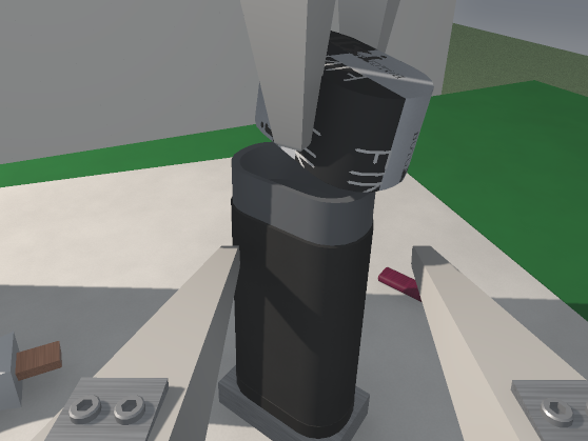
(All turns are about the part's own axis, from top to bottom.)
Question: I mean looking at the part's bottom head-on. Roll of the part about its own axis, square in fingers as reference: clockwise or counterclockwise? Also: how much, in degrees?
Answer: 22 degrees counterclockwise
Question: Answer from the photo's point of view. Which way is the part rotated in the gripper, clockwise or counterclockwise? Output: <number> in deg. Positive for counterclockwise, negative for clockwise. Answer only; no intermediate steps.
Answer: -22
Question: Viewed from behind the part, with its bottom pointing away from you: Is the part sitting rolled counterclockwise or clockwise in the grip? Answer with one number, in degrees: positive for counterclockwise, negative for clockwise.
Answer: -22
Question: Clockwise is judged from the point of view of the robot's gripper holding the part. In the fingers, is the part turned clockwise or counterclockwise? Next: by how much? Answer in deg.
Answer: 22 degrees clockwise
